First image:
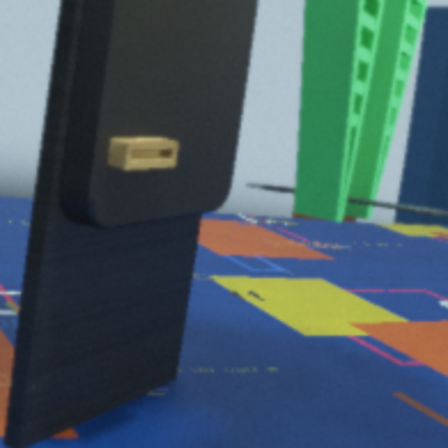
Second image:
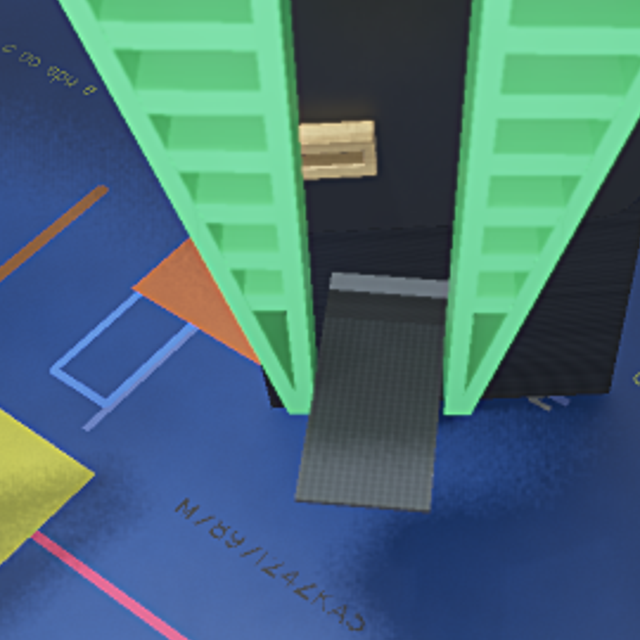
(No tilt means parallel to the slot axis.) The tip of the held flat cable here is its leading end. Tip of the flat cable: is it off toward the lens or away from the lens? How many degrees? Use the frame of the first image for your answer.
Away from the lens, 5°
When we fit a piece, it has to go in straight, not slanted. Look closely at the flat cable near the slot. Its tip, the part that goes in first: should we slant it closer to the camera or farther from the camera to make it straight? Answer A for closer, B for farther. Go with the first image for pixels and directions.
A
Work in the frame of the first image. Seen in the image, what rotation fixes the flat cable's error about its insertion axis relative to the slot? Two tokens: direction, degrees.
anticlockwise 4
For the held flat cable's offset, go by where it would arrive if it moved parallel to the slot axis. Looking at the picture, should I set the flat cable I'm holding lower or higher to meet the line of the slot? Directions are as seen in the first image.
higher
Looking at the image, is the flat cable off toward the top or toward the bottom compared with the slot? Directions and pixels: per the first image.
It's off toward the bottom of the image.
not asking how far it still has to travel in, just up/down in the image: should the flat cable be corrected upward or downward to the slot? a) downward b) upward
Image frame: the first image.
b
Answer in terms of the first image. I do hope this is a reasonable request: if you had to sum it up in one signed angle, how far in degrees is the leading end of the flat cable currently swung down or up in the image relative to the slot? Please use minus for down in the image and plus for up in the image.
-2°
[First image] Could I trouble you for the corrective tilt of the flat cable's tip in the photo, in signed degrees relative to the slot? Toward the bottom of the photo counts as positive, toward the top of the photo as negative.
-2°
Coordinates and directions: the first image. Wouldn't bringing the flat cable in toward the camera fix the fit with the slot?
Yes
